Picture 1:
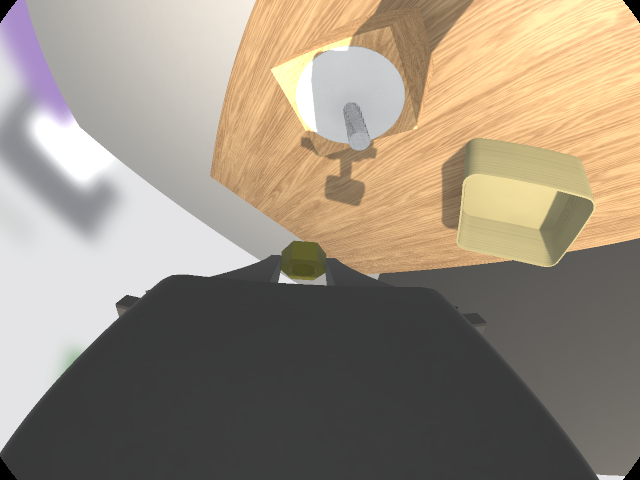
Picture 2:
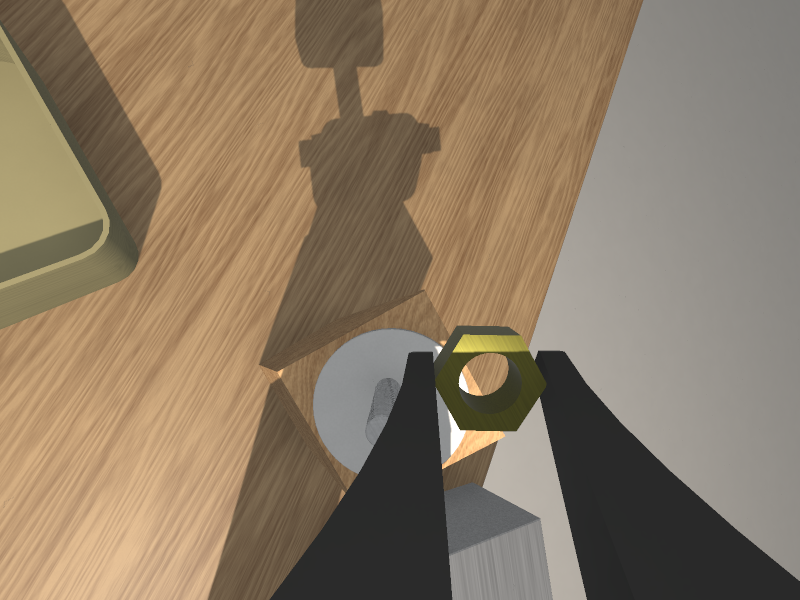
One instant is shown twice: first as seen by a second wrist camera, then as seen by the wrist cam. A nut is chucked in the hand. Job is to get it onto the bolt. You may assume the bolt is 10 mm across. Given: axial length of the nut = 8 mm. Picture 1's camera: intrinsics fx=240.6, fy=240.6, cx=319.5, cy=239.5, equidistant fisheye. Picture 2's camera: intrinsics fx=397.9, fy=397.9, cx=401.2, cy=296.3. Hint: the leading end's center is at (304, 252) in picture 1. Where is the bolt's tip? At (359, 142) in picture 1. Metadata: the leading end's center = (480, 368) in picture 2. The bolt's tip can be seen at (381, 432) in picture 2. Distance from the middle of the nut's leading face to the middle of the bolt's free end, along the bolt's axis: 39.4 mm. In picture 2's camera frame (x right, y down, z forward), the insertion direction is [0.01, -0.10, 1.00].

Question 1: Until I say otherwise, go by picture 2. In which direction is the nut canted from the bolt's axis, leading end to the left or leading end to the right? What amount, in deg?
left, 0.2°
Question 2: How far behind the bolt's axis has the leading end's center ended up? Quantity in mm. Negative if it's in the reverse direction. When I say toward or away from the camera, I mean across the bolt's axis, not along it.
-28.4
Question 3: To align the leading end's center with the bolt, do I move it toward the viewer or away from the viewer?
away
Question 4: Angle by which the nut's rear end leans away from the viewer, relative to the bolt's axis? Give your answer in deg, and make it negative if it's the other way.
0.5
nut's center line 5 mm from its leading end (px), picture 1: (303, 262)
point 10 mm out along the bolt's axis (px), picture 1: (362, 154)
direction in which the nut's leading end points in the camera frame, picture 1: [0.01, -0.80, 0.60]
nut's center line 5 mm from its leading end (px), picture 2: (485, 377)
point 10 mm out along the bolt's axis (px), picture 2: (379, 448)
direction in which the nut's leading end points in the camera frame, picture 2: [0.01, -0.11, 0.99]
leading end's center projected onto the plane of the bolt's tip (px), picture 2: (455, 329)
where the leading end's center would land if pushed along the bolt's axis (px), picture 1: (308, 188)
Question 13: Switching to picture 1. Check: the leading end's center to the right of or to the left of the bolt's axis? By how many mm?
left, 25.5 mm
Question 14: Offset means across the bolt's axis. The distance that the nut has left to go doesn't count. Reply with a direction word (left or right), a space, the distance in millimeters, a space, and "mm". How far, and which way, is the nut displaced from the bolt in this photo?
left 25.5 mm
